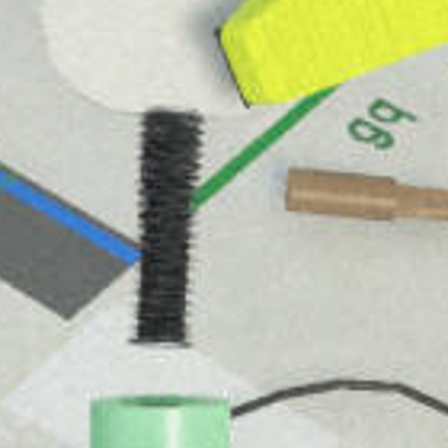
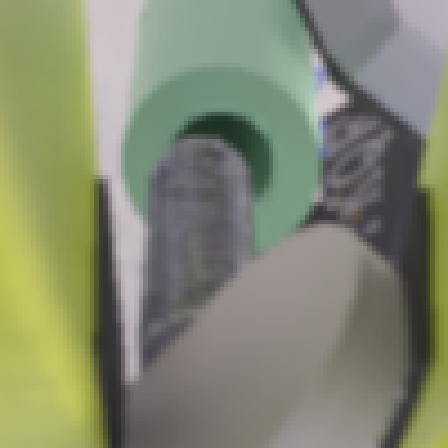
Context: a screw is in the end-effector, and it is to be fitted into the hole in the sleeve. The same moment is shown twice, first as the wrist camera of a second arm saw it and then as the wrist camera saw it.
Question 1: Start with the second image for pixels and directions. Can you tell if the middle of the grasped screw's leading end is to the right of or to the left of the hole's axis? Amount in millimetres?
Left, 2 mm

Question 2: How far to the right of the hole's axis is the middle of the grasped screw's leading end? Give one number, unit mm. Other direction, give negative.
-2

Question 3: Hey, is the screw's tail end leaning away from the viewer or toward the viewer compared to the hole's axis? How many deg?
Toward, 3°

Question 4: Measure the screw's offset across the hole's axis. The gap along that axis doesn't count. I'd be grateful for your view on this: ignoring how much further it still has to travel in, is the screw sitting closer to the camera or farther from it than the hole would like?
closer

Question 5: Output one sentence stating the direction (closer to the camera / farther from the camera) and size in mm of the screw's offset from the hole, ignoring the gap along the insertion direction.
The screw is 1 mm closer to the camera.

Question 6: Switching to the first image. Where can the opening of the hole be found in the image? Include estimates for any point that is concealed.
(159, 401)

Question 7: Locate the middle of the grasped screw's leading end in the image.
(160, 346)

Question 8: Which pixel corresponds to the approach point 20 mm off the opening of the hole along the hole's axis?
(159, 223)

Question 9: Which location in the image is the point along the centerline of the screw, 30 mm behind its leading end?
(173, 80)

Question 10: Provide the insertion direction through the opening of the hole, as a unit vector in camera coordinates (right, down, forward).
[0.00, 1.00, 0.07]

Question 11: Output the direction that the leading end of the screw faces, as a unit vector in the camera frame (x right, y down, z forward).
[-0.05, 1.00, 0.05]

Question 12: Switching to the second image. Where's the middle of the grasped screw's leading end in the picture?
(200, 187)

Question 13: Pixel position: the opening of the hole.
(221, 167)

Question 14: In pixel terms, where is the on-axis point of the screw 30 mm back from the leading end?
(197, 399)

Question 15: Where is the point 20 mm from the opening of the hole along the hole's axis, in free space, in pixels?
(217, 302)

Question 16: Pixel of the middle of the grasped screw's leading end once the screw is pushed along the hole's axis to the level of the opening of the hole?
(201, 150)

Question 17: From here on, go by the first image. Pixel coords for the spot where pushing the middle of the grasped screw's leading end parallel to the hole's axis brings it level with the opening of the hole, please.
(160, 399)
